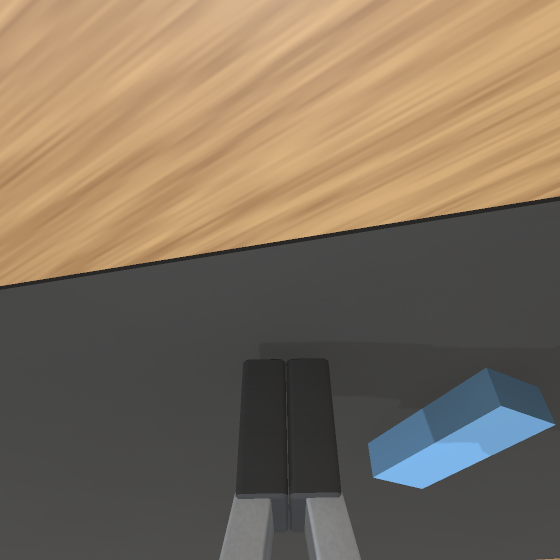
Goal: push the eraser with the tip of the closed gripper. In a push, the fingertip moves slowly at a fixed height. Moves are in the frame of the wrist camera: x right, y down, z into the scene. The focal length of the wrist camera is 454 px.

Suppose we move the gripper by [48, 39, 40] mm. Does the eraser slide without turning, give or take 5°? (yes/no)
no

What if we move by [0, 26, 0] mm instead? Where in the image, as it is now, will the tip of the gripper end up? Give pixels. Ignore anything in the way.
[286, 486]
